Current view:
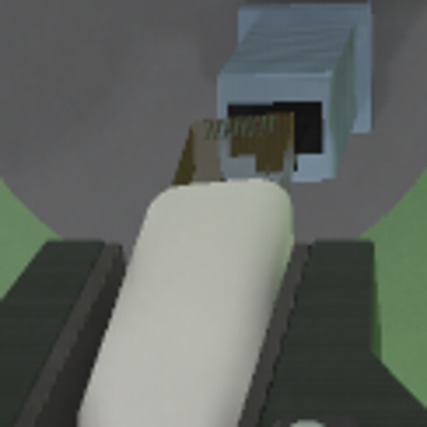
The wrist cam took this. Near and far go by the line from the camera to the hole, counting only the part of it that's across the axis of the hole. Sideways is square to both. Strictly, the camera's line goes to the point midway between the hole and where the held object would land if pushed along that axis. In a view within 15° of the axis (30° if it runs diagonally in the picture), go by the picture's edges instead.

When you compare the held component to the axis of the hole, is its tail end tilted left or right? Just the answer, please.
Right
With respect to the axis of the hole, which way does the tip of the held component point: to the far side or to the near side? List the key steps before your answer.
Tip at (244, 139)
30 mm back along its center line: (193, 351)
If it were straight, that would be at (153, 304)
The difference has a component of 30.6 px to the far side
At about 10.65 px/mm, that's 30.6 / 10.65 = 2.9 mm
Its tail end leans asin(2.9 / 30) = 6° that way, so its tip points to the near side
So: Near side
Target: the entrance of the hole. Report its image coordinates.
(275, 128)
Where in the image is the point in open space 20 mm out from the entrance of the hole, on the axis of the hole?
(228, 222)
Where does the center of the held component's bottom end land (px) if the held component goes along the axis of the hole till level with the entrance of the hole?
(258, 114)
